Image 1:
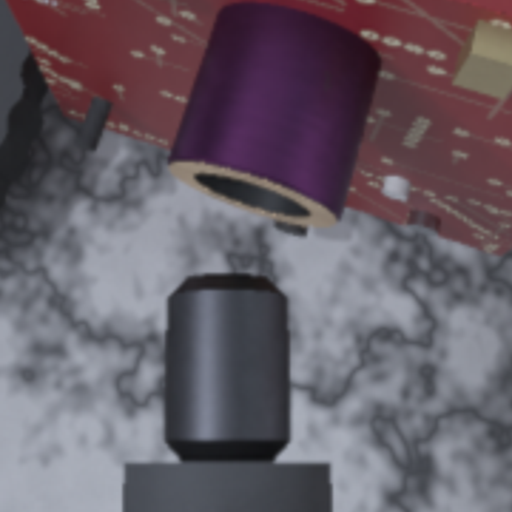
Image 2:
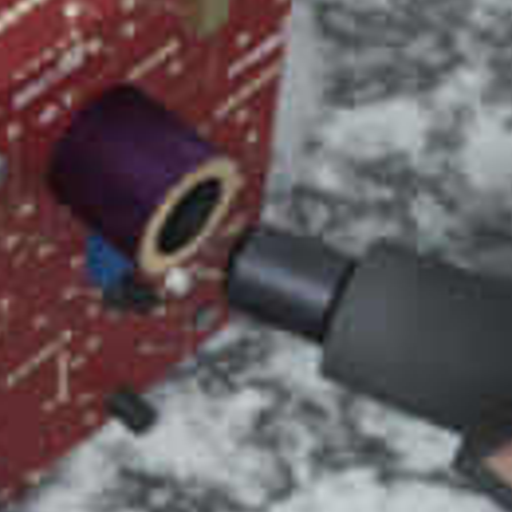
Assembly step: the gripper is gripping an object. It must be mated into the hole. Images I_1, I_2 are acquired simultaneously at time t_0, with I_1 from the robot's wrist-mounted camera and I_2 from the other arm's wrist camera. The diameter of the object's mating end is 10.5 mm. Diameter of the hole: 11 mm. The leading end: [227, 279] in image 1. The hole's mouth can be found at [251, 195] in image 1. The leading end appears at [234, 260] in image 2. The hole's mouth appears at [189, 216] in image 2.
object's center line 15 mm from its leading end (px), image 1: [227, 477]
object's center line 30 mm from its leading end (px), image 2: [489, 364]
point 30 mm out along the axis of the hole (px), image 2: [393, 377]
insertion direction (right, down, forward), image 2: [-0.68, -0.61, 0.40]
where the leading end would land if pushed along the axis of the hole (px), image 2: [188, 223]
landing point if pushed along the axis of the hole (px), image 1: [251, 198]

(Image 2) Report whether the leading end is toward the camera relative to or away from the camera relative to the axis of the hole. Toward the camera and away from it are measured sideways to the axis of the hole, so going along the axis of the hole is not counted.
away

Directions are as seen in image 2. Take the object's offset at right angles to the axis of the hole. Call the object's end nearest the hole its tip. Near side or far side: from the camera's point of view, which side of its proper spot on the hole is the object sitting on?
Far side

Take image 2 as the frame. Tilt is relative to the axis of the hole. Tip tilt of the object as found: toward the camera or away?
As found, the tip is tilted 8° toward the camera.

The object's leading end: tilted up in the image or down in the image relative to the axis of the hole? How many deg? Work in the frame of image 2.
down, 16°
